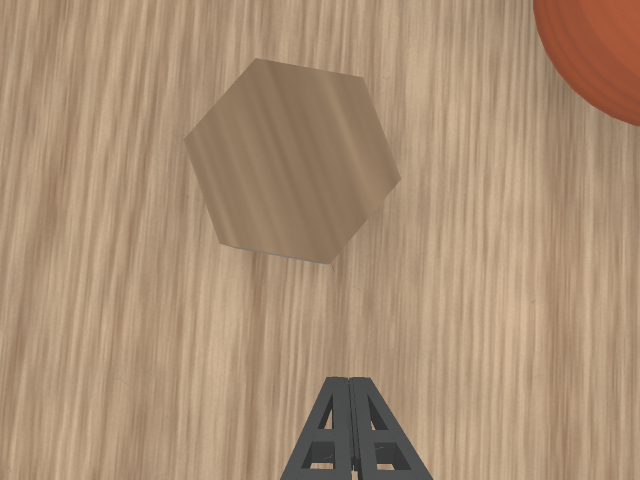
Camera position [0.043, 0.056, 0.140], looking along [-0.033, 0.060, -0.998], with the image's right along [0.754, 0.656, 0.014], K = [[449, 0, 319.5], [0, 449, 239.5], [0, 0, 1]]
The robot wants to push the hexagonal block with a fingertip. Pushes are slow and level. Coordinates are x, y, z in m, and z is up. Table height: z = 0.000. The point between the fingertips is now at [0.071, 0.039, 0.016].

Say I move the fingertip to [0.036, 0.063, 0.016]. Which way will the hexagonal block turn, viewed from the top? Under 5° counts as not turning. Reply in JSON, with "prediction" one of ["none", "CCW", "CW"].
{"prediction": "none"}
